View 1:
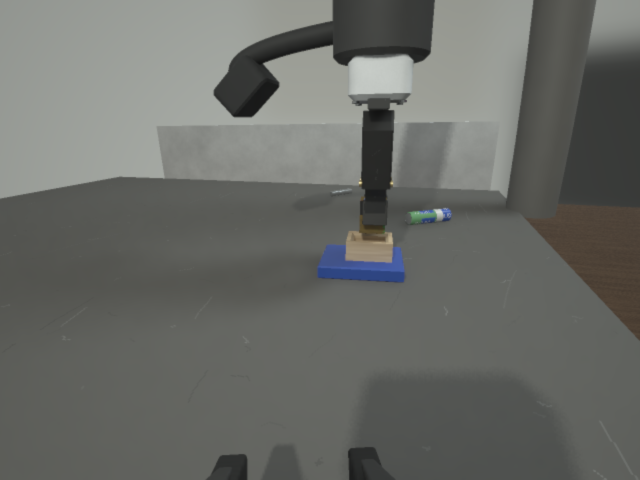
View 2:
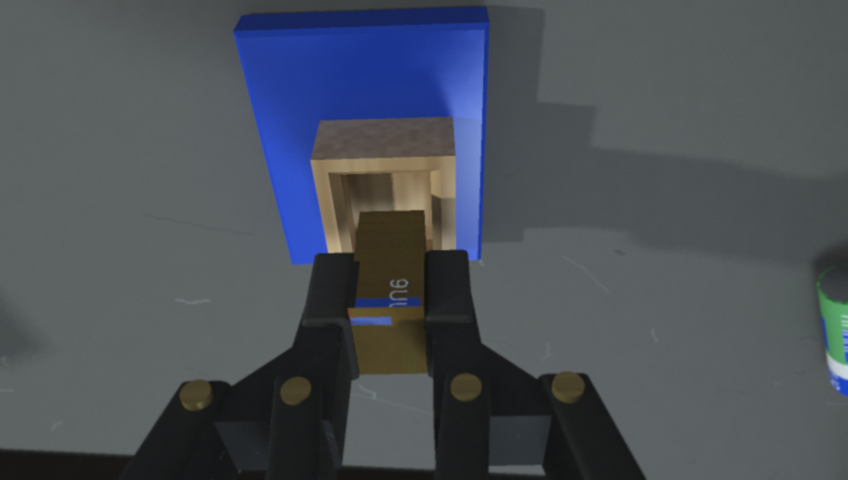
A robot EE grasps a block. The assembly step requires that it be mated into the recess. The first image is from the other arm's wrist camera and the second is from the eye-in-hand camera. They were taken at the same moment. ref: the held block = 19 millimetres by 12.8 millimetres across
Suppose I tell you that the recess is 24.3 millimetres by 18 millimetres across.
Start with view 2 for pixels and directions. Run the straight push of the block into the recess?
Yes. It's lined up and straight, so guide it straight in.
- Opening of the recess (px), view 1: [369, 237]
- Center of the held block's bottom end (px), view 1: [372, 231]
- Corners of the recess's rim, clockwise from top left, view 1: [354, 233], [385, 234], [385, 241], [353, 240]
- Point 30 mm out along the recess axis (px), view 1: [370, 198]
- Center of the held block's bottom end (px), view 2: [395, 245]
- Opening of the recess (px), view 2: [389, 225]
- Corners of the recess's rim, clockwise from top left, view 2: [339, 180], [430, 177], [433, 265], [353, 267]
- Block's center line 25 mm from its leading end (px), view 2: [389, 341]
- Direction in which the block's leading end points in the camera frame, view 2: [0.00, -0.68, 0.73]
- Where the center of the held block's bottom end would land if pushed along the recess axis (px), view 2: [396, 231]
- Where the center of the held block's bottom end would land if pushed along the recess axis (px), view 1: [371, 236]

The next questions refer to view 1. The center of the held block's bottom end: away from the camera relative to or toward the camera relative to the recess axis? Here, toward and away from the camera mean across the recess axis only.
Away

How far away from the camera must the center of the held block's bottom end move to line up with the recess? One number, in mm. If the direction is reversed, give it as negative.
-1.3
